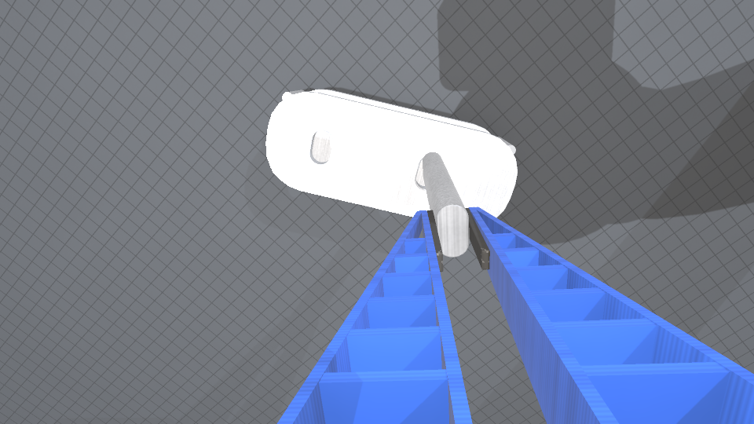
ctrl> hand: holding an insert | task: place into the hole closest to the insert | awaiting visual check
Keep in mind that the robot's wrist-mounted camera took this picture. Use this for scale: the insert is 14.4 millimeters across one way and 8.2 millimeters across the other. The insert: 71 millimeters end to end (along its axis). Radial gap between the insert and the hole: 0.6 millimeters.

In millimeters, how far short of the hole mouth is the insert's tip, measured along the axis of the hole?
Hard to tell from nearly end-on: probably 0 to 15 mm. A look from the side would help.
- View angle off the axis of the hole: 14°
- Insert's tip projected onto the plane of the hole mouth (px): (430, 163)
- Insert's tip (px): (432, 168)
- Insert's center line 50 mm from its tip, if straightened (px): (444, 205)

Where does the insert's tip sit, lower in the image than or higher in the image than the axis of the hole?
Higher
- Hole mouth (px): (428, 173)

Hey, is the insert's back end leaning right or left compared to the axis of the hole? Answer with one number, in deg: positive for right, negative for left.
0
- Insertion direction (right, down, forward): [0.06, -0.33, 0.94]

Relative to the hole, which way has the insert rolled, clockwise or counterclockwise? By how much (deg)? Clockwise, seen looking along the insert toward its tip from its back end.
Counterclockwise, 18°

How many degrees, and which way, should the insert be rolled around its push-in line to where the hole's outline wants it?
18° clockwise.
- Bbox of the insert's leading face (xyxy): [422, 151, 442, 185]
